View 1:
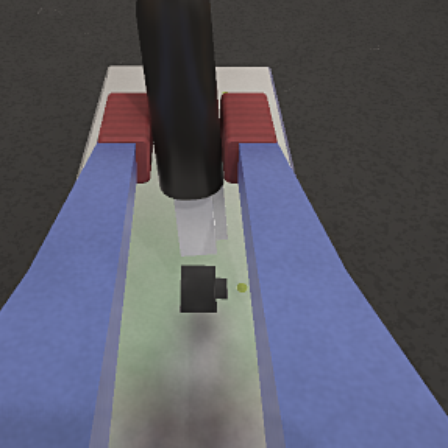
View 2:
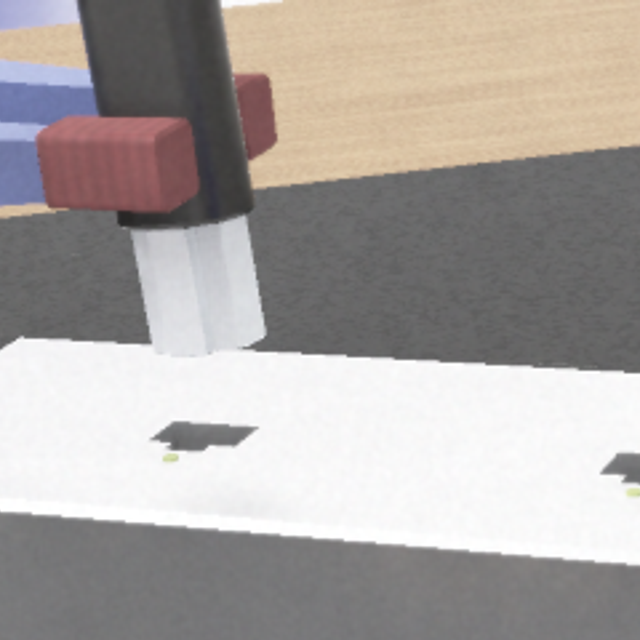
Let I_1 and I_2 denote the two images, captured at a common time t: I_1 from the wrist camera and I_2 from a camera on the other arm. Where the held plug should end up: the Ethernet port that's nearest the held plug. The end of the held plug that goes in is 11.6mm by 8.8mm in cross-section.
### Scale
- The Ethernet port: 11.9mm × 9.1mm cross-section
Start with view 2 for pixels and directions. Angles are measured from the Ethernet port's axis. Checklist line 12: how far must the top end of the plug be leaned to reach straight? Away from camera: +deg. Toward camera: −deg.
-7.0°
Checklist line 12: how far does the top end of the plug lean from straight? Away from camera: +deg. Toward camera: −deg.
7.0°
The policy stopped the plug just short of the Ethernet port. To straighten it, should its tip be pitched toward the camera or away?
Its tip should be pitched away from the camera.
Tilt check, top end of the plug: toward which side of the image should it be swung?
Right
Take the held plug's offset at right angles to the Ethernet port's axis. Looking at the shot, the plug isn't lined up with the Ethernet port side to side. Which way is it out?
Right
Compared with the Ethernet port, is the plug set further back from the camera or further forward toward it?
Further forward
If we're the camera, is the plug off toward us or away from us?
toward us
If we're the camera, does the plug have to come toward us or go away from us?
away from us
